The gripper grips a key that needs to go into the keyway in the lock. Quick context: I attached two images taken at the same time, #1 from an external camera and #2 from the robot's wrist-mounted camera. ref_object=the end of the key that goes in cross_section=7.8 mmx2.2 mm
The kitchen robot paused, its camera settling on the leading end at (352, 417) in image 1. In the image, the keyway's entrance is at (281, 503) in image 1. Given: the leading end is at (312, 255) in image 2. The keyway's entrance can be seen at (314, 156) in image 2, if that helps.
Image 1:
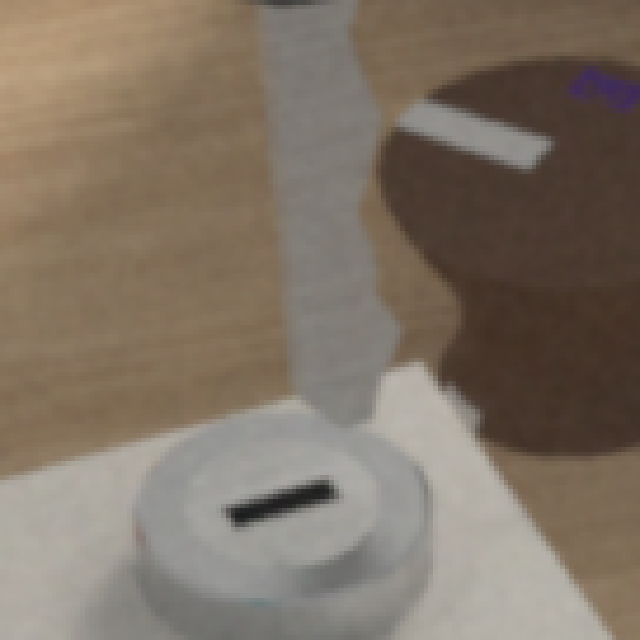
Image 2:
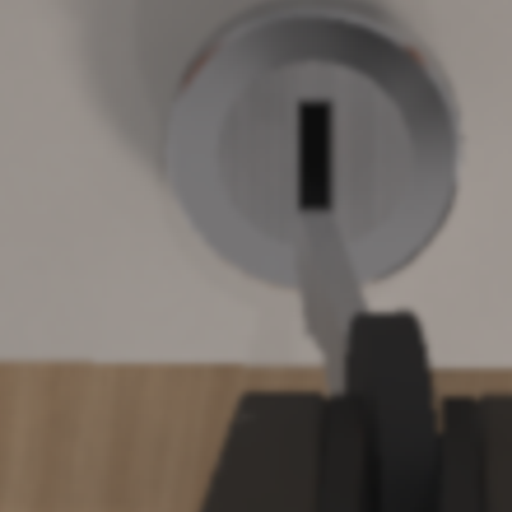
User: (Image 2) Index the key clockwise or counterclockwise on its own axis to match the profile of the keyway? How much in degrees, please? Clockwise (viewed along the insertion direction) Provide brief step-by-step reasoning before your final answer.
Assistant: Across its leading end, its midline runs from (296, 255) to (327, 254)
Matched to the keyway, that would run from (296, 255) to (327, 254)
So it's rolled about 0°
Answer: 0°
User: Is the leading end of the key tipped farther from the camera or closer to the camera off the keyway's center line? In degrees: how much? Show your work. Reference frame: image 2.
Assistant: If it were straight, the key would be seen about 18° from end-on
It's seen about 18° from end-on
Its rear end leans 18 - 18 = 0°
Answer: 0°
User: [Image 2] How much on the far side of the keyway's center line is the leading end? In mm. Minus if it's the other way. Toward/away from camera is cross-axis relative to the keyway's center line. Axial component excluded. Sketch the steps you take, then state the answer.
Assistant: Image 2: leading end at (312, 255), keyway at (314, 156)
Image 1: leading end at (352, 417), keyway at (281, 503)
Let g be the gap along the axis, d the offset away from image 2's camera, and s the offset to the right in image 2
s ≈ 0.5 mm
In image 2 it looks 6.9 mm out along the axis: 0.27 g + 0.96 d = 6.9
In image 1 it looks 5.9 mm out along the axis: 0.76 g + 0.18 d + 0.63 s = 5.9
Solving: g = 6.0 mm, d = 5.5 mm
Answer: 5.5
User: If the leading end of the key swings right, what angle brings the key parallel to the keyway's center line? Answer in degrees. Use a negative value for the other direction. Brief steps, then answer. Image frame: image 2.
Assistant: Leading end at (312, 255)
30 mm back along its center line: (362, 402)
If it were straight, that would be at (297, 405)
The difference has a component of 64.2 px right
At about 16.57 px/mm, that's 64.2 / 16.57 = 3.9 mm
Its rear end leans asin(3.9 / 30) = 7° that way, so its leading end points left
Answer: 7
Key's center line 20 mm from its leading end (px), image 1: (330, 169)
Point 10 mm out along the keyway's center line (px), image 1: (277, 393)
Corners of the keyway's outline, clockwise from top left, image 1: (221, 508), (328, 477), (342, 498), (234, 529)
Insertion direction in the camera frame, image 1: [0.04, 0.75, 0.66]
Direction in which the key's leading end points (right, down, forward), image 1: [0.09, 0.82, 0.56]
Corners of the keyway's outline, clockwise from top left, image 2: (296, 99), (333, 100), (332, 211), (296, 210)
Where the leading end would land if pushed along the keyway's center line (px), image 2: (314, 229)
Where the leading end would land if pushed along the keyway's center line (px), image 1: (353, 482)
